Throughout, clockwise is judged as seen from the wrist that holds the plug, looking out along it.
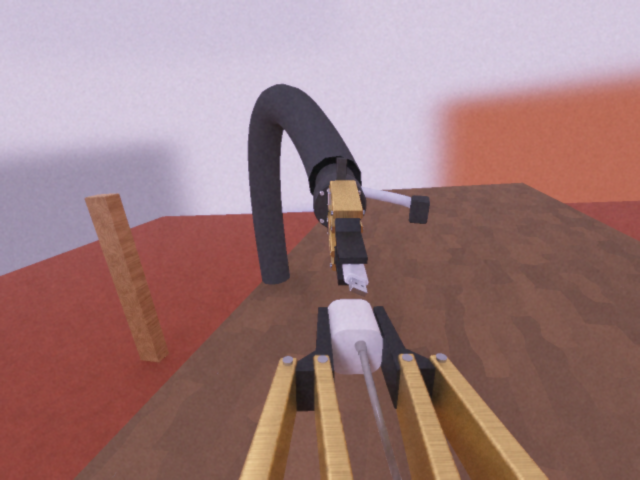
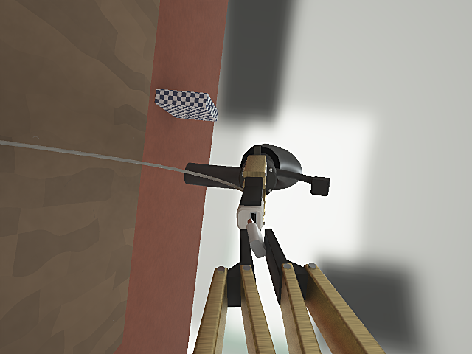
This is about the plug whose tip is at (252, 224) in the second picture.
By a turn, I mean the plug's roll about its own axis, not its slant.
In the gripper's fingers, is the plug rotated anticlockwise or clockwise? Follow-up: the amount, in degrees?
28° anticlockwise

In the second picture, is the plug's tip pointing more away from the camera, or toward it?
Away

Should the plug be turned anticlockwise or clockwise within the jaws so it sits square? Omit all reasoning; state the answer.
Clockwise
